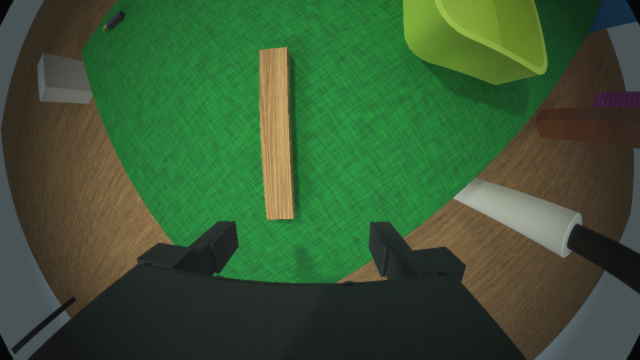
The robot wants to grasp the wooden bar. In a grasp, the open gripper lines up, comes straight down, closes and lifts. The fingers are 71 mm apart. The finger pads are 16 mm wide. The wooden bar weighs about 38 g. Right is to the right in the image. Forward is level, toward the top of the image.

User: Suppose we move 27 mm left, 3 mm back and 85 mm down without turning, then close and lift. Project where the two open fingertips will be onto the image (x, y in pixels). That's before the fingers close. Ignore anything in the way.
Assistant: [242, 198] and [319, 198]

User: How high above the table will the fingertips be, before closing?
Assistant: 12 mm

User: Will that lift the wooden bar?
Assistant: Yes

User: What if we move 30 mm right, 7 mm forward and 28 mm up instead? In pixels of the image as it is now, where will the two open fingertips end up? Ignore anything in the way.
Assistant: [281, 250] and [447, 242]

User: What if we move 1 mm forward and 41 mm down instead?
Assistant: [257, 209] and [357, 209]
